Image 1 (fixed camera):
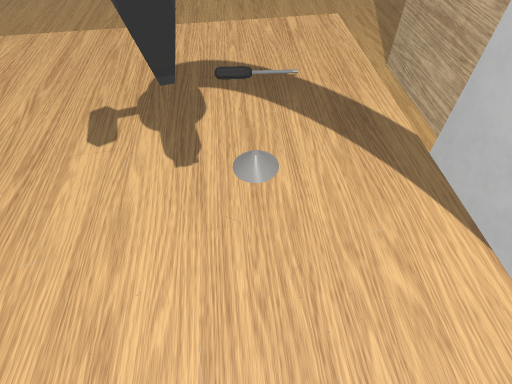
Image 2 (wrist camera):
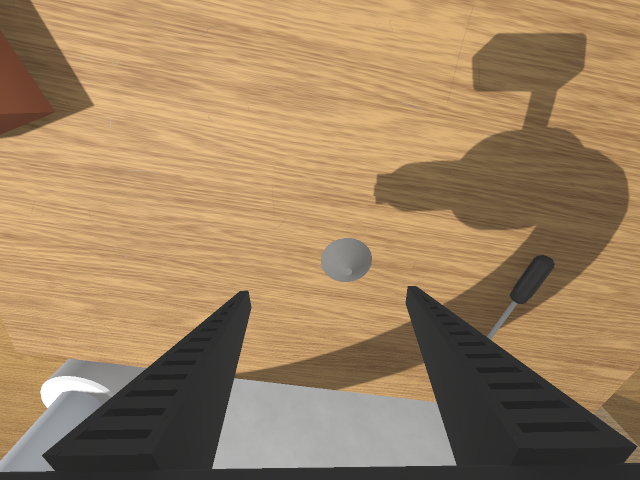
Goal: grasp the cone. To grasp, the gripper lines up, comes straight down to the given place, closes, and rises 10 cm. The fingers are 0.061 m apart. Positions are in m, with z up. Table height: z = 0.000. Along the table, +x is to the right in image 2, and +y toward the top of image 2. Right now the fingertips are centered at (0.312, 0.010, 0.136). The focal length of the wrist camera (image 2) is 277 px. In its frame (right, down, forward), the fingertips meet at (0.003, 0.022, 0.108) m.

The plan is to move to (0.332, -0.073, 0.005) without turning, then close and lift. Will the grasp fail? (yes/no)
yes
